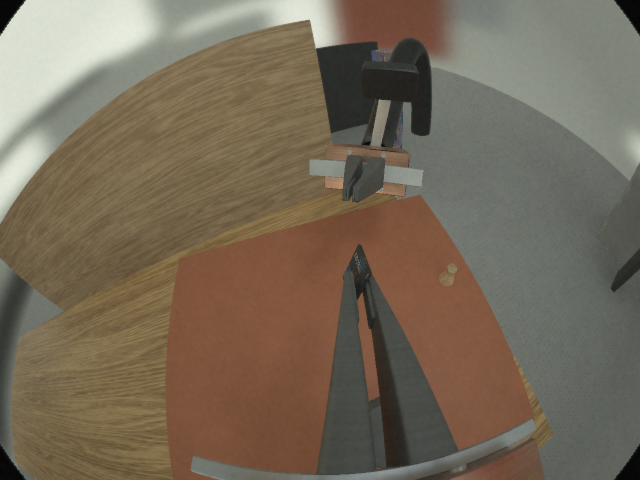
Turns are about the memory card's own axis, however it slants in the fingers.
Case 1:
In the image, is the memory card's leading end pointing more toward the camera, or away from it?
Away

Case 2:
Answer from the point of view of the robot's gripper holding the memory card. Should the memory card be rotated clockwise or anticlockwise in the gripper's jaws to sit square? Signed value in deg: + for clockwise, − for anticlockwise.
-20

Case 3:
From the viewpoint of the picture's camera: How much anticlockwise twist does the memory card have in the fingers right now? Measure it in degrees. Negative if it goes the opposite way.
-20
